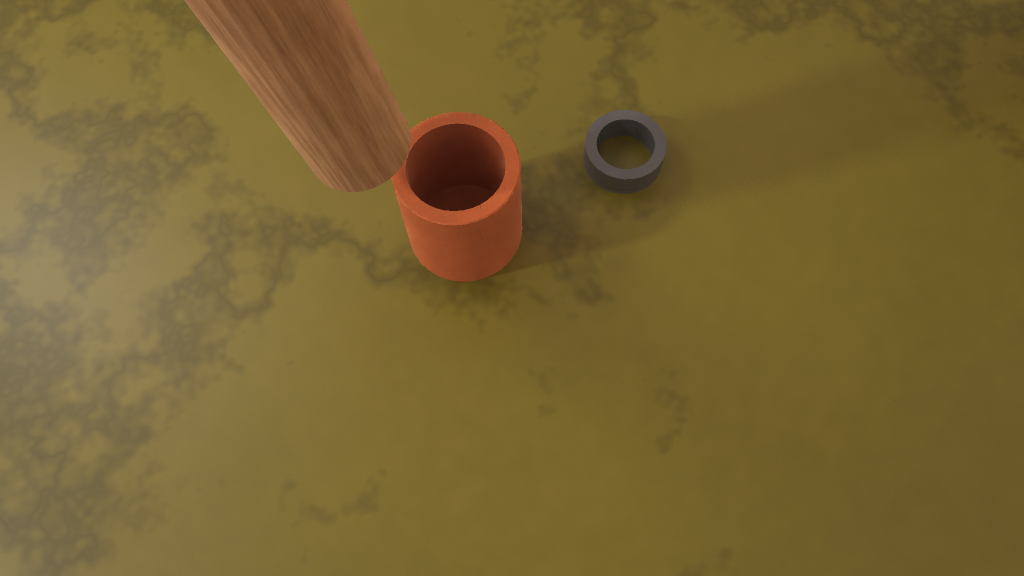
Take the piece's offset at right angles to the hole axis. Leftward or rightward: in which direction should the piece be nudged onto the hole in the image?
Rightward
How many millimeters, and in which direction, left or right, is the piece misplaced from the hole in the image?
23.0 mm, left
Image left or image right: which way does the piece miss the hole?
Image left
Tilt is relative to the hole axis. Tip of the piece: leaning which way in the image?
Right
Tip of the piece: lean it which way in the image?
Left
